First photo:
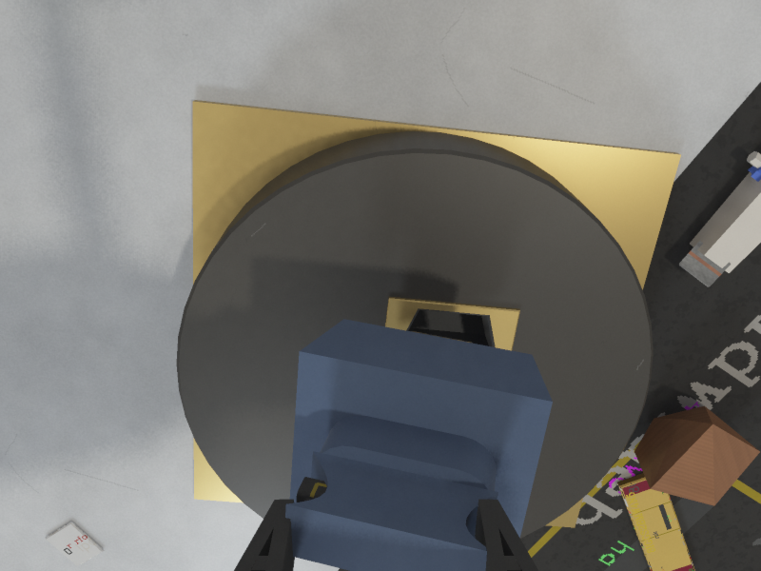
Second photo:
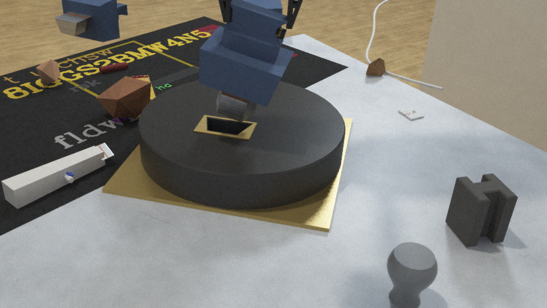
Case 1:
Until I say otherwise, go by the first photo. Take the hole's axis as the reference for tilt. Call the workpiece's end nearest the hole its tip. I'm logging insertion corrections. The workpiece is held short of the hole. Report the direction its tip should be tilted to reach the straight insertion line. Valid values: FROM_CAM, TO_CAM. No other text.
TO_CAM

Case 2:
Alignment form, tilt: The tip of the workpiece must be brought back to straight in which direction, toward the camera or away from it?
The tip must be brought back 4° toward the camera.

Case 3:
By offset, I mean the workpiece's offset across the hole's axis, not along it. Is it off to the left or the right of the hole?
left

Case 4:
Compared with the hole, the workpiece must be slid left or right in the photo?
Right

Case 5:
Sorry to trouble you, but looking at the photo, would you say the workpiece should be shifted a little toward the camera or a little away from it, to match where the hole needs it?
away

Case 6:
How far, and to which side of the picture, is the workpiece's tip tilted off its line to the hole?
12° to the right
